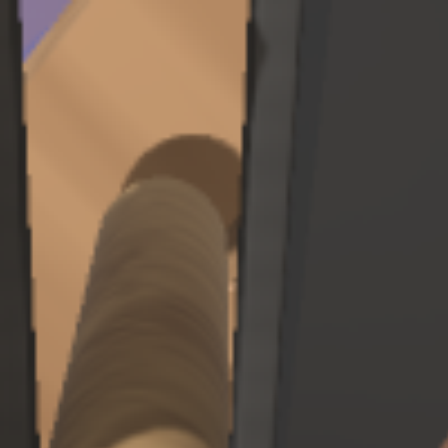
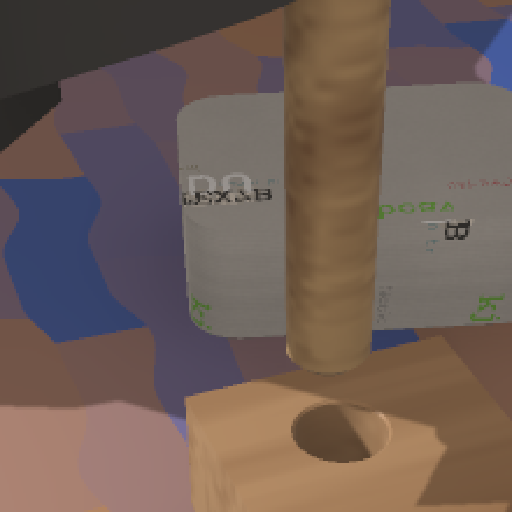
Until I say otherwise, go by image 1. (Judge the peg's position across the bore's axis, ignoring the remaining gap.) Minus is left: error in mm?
-3 mm

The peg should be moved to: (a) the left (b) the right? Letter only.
b

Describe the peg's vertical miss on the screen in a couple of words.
Too far up

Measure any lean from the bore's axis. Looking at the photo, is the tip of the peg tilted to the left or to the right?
To the right.

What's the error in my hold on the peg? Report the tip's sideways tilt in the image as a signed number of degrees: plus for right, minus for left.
2°

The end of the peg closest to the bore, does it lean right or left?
It leans right.
